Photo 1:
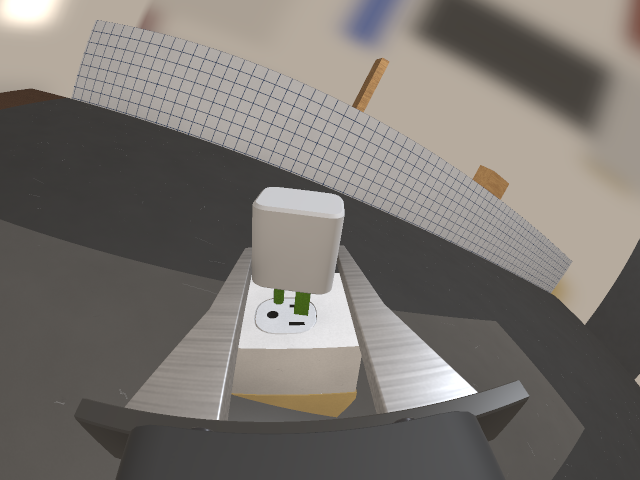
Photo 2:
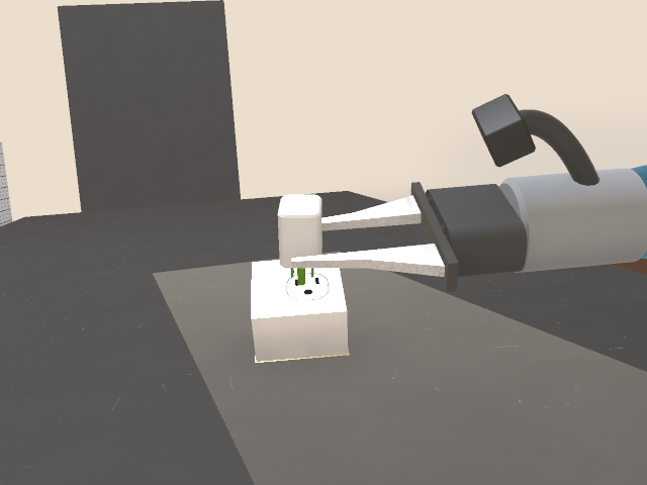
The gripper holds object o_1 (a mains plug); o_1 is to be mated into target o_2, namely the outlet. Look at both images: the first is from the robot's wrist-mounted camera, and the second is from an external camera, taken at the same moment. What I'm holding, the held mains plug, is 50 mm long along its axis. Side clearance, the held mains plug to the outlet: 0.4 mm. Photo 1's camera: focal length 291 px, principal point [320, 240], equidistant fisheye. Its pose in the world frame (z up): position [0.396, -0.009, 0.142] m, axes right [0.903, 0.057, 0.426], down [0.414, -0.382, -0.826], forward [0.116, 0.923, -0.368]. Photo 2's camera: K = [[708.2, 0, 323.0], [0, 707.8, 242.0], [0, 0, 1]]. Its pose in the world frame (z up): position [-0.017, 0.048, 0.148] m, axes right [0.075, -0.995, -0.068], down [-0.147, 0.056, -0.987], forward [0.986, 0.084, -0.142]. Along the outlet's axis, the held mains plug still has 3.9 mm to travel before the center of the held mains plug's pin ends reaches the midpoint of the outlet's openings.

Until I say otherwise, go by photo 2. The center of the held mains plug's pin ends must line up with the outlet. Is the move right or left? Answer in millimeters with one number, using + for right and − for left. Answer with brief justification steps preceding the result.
Tip at [302, 279], outlet at [307, 286]
Gap along the axis ≈ 3.9 mm
Pushed straight in, it lands at [302, 284]
Its miss has a component of 5.0 px left
Scale that way ≈ 1.61 px/mm
Offset = 5.0 / 1.61 = 3.1 mm
Answer: +3.1

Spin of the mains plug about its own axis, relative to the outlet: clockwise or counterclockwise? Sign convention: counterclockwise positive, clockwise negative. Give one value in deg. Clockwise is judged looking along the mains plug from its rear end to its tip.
-6

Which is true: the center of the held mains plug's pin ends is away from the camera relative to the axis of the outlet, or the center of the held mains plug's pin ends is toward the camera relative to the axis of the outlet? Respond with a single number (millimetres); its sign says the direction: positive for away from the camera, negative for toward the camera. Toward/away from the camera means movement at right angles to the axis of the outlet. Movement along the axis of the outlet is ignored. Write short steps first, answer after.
Photo 2: tip at [302, 279], outlet at [307, 286]
Photo 1: tip at [291, 303], outlet at [285, 314]
Let g be the gap along the axis, d the offset away from photo 2's camera, and s the offset to the right in photo 2
s ≈ -3.1 mm
In photo 2 it looks 4.6 mm out along the axis: 0.81 g + 0.59 d = 4.6
In photo 1 it looks 2.9 mm across the axis (right is positive): 1.0 d - 0.1 s = 2.9
Solving: g = 3.8 mm, d = 2.6 mm
Answer: +2.6

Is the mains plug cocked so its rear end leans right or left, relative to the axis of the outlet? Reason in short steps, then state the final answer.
Tip at [302, 279]
50 mm back along its center line: [300, 205]
If it were straight, that would be at [297, 209]
The difference has a component of 2.9 px right
At about 1.71 px/mm, that's 2.9 / 1.71 = 1.7 mm
Its rear end leans asin(1.7 / 50) = 2° that way, so its tip points left
Answer: right

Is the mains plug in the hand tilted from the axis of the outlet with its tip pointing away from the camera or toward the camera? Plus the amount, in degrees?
6° toward
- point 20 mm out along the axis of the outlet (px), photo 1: [283, 278]
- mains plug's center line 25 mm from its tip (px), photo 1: [295, 257]
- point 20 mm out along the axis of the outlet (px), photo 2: [305, 259]
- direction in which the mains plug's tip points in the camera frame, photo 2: [0.01, 0.89, 0.45]
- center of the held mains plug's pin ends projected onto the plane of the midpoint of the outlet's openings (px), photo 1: [291, 310]
